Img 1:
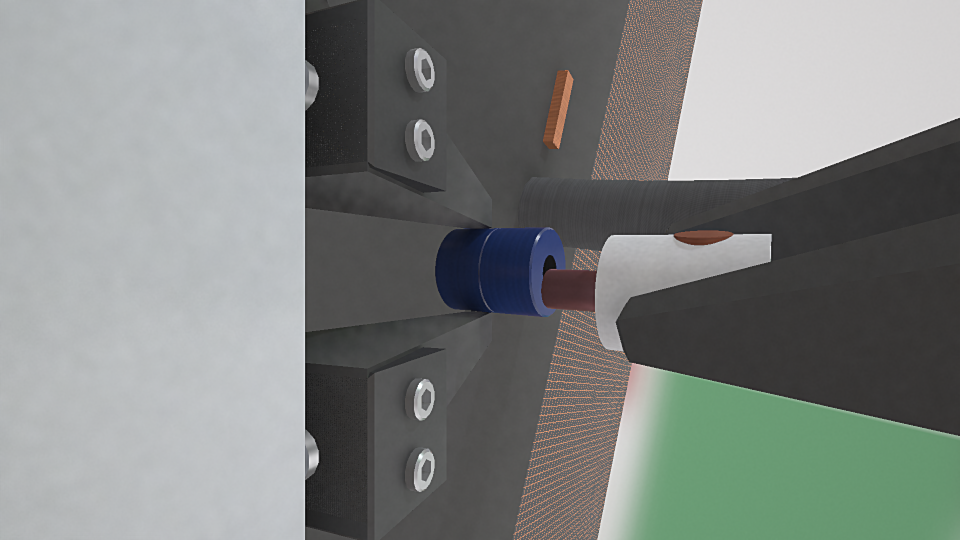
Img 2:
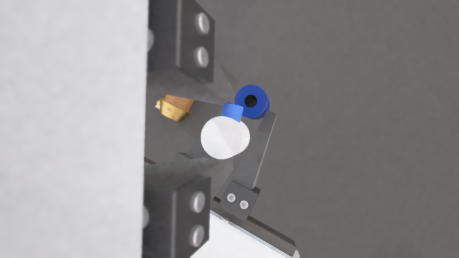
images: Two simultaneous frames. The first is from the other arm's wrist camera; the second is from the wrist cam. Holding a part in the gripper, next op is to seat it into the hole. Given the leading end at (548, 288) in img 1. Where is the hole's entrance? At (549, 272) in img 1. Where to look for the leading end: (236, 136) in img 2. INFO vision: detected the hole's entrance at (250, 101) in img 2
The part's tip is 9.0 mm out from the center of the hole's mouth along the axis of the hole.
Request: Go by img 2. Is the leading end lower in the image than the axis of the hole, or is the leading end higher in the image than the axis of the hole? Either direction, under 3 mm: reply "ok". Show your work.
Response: Leading end at (236, 136), hole at (250, 101)
Gap along the axis ≈ 9.0 mm
Pushed straight in, it lands at (239, 135)
Its miss has a component of 34.7 px down in the image
Scale that way ≈ 1.69 px/mm
Offset = 34.7 / 1.69 = 20.5 mm
=> lower
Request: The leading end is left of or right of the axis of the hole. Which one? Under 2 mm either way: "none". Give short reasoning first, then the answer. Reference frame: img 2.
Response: Leading end at (236, 136), hole at (250, 101)
Gap along the axis ≈ 9.0 mm
Pushed straight in, it lands at (239, 135)
Its miss has a component of 11.4 px left
Scale that way ≈ 1.68 px/mm
Offset = 11.4 / 1.68 = 6.8 mm
=> left
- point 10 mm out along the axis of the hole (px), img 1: (594, 273)
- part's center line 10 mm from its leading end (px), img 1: (607, 291)
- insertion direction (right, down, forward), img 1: [-0.86, -0.03, 0.52]
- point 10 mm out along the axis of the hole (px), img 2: (248, 98)
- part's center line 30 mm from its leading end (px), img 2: (222, 137)
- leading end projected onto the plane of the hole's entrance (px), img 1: (502, 286)
